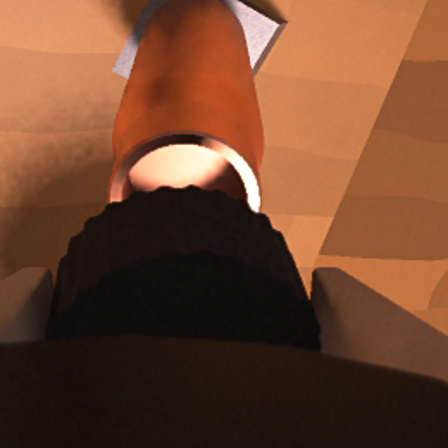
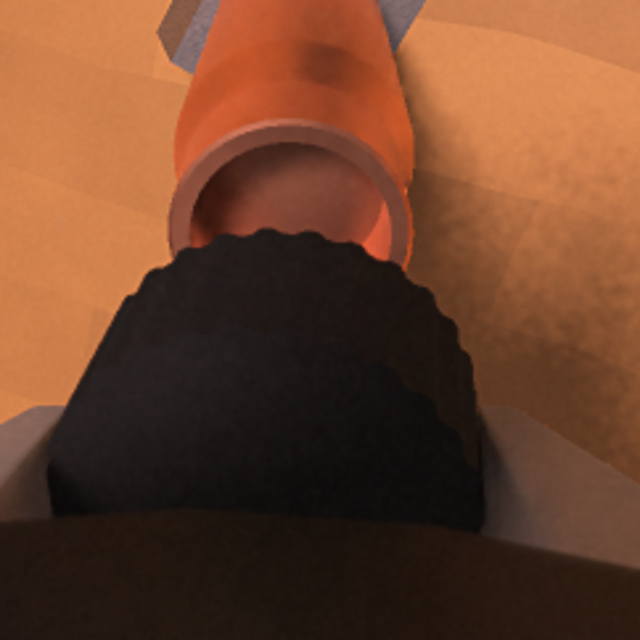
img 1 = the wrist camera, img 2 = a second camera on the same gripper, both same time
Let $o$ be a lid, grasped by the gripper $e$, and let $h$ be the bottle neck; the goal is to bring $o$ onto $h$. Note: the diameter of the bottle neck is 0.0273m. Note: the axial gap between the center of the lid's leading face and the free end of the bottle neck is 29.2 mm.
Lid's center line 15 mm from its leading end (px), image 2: [261, 511]
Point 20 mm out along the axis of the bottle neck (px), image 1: [180, 266]
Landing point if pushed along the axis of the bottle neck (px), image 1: [183, 192]
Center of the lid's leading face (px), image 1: [177, 291]
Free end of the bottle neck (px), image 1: [184, 202]

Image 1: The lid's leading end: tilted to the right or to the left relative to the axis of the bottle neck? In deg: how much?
Left, 6 degrees

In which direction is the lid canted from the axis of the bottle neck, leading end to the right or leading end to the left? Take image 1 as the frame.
Left
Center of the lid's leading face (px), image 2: [286, 399]
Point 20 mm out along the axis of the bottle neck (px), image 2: [286, 326]
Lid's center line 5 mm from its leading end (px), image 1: [179, 314]
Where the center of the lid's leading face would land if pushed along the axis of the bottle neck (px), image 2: [291, 254]
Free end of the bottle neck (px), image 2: [290, 238]

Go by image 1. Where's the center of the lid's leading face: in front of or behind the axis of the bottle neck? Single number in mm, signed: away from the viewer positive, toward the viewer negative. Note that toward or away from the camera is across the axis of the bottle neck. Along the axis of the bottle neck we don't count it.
-2.0

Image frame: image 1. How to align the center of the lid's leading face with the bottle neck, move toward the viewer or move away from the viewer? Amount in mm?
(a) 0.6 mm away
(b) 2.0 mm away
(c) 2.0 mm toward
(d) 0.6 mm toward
b
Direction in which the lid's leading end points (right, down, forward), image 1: [-0.10, -0.45, 0.89]
